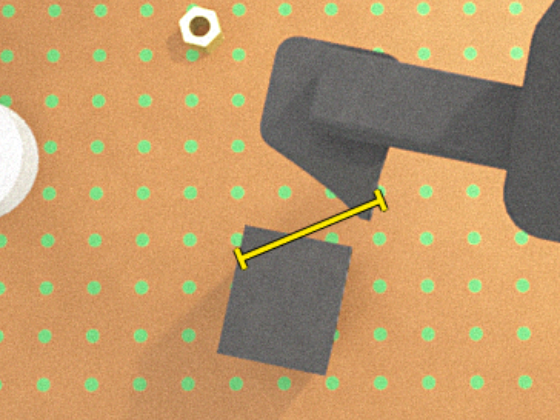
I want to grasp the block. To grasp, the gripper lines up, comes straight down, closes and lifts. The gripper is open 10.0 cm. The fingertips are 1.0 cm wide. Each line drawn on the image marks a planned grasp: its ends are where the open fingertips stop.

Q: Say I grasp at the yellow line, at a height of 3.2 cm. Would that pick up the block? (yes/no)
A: no
